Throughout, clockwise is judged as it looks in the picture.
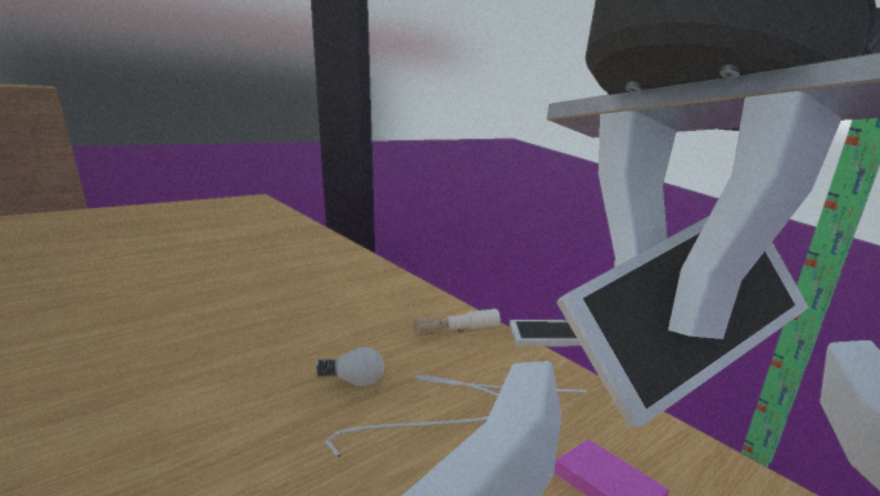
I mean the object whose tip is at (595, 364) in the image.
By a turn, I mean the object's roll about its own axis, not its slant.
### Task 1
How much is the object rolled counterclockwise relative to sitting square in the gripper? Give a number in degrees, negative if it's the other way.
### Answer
+29
